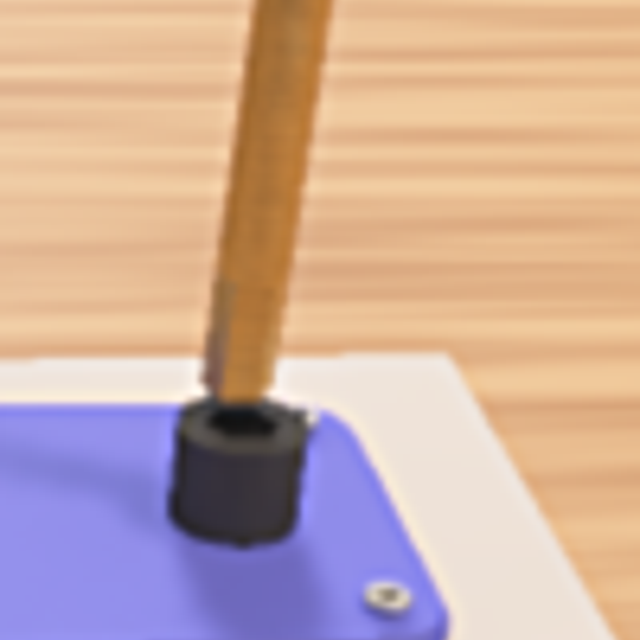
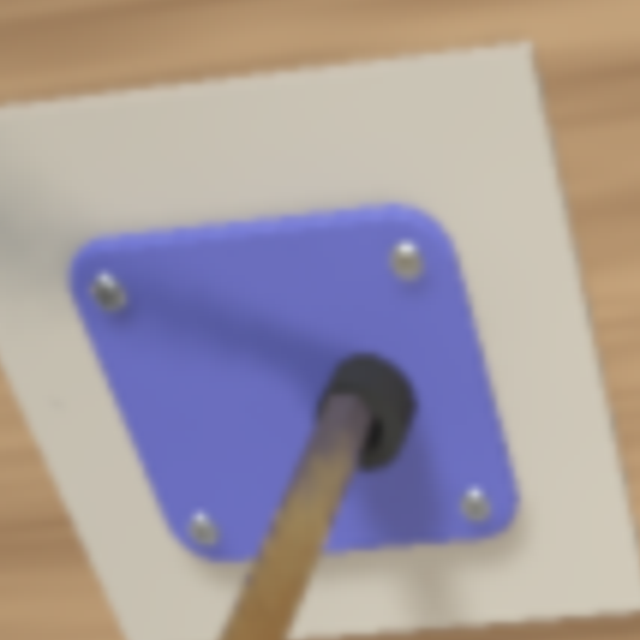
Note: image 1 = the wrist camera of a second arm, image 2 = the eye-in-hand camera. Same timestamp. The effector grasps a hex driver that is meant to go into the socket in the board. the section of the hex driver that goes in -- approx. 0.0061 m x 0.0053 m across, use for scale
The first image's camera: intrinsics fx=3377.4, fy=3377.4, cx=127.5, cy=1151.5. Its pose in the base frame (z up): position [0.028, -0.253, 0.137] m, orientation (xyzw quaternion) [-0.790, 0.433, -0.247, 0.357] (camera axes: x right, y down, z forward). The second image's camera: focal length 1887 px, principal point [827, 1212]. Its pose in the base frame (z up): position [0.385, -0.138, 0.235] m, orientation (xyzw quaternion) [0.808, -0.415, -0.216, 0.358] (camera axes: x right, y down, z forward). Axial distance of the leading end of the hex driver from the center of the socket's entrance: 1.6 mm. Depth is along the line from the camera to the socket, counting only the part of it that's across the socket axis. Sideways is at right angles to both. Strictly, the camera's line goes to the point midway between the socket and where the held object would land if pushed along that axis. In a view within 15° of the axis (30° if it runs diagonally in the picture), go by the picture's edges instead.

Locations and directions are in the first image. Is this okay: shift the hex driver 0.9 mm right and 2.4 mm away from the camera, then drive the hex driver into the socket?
Not yet. That move goes the wrong way. Tilt the hex driver's rear end 2° left and 3° towards the camera, pivoting on its tip. Roll it 7° counterclockwise, as seen from its rear end. Move the hex driver 0.9 mm right and 2.4 mm towards the camera. Then guide it straight in.
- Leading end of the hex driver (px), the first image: [235, 390]
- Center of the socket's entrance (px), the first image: [242, 423]
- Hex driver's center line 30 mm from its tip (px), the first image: [290, 18]
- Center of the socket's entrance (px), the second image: [359, 429]
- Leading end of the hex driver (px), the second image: [348, 414]
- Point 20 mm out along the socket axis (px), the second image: [322, 513]
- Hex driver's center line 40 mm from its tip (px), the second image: [279, 578]
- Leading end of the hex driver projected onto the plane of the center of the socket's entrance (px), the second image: [351, 408]
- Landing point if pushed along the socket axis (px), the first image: [233, 408]
